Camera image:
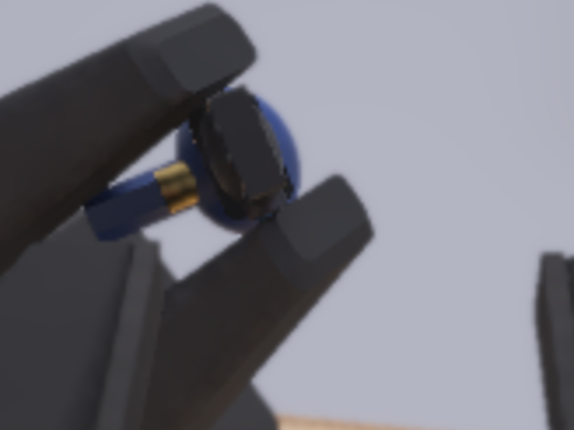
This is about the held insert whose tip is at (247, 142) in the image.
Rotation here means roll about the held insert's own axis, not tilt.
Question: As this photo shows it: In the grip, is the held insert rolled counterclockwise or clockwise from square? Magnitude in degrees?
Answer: 12° clockwise
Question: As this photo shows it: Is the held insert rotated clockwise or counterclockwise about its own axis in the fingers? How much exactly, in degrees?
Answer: 12° clockwise
